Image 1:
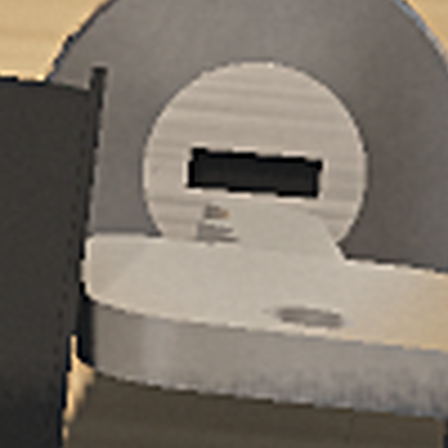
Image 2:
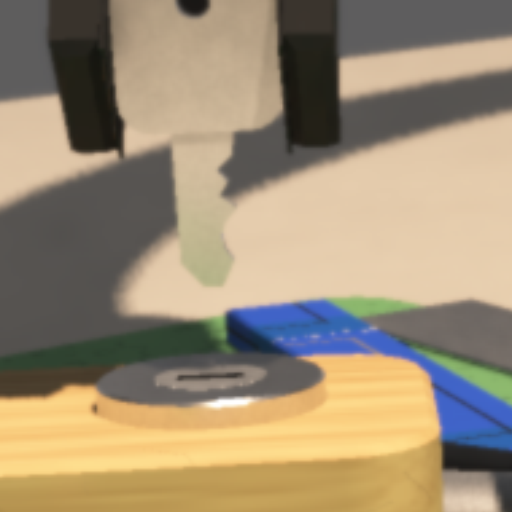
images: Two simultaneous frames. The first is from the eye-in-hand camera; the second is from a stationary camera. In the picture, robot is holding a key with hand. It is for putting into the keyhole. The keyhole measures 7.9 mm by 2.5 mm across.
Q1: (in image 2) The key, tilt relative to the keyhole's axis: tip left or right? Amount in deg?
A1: Right, 1°

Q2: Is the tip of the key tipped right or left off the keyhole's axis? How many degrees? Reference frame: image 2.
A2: Right, 1°

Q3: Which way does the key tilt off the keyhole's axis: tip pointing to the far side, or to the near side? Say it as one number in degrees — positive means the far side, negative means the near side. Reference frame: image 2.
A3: 1

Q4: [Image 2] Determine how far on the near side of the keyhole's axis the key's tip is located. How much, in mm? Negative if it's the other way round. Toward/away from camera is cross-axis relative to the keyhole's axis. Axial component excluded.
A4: -0.6

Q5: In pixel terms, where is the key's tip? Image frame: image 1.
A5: (246, 216)

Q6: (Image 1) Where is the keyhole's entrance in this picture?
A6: (254, 173)

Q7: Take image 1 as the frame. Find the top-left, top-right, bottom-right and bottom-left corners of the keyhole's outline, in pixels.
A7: (190, 147), (322, 159), (318, 199), (186, 187)

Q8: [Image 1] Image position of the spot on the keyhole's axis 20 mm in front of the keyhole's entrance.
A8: (276, 237)

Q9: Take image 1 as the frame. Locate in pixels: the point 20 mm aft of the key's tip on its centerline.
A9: (276, 285)

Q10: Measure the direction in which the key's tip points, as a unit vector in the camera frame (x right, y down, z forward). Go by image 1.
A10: [-0.02, -0.10, 0.99]

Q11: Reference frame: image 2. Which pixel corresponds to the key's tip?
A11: (214, 285)

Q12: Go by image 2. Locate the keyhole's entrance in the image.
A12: (210, 376)

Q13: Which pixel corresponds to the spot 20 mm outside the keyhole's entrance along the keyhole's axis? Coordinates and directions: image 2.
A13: (201, 212)

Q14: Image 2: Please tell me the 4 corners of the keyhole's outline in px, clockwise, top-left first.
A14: (177, 376), (244, 372), (244, 377), (176, 380)

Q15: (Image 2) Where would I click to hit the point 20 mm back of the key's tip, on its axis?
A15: (202, 119)

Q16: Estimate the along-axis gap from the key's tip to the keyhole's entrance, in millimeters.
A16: 11.0 mm

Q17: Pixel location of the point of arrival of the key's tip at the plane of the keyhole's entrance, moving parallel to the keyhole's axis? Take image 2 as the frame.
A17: (219, 375)

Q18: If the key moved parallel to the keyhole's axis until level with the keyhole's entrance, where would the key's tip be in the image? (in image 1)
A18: (236, 182)

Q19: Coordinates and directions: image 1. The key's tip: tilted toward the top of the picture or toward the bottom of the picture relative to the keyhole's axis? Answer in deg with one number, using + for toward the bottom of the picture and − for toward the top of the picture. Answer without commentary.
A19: 1
